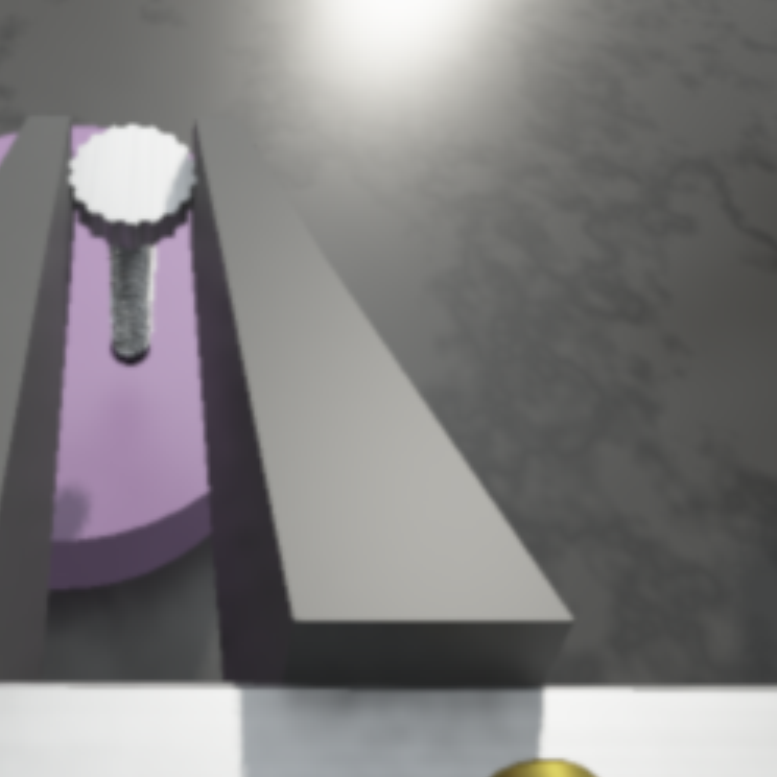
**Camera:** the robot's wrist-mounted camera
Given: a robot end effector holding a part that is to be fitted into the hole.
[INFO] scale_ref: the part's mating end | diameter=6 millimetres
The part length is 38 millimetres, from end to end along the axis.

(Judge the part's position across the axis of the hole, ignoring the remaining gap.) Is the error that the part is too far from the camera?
No
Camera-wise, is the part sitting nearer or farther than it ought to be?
nearer
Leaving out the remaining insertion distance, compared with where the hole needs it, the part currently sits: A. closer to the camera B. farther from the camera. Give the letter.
A
